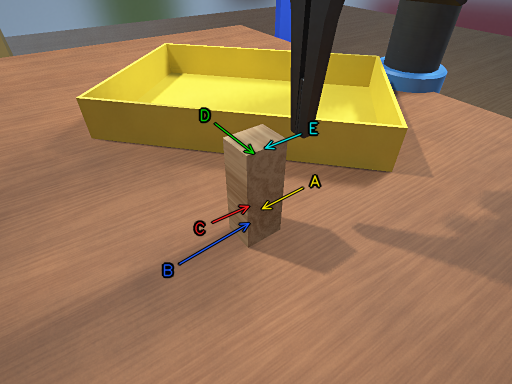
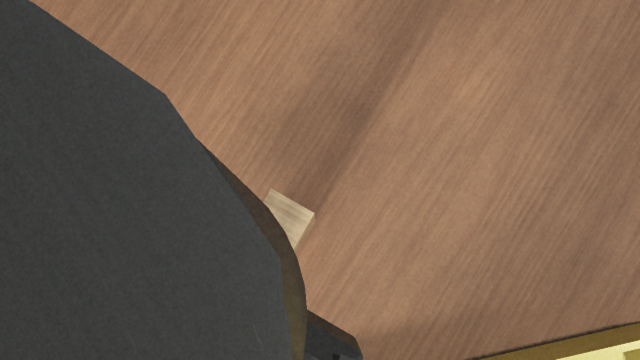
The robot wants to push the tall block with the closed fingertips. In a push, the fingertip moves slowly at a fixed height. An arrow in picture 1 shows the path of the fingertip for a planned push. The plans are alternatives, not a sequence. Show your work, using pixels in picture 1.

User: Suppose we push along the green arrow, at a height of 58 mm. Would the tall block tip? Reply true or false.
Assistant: Center of mass: (254, 189)
Path: (215, 123) to (253, 153)
The push is 58 mm up, and the edge of the base is 11 mm past the center of mass.
Tipping takes table friction over about 0.2, and most tables have more.
Answer: true

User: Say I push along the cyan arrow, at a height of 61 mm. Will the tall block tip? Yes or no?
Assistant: Center of mass: (254, 189)
Path: (300, 133) to (265, 147)
The push is 61 mm up, and the edge of the base is 13 mm past the center of mass.
Tipping takes table friction over about 0.2, and most tables have more.
Answer: Yes
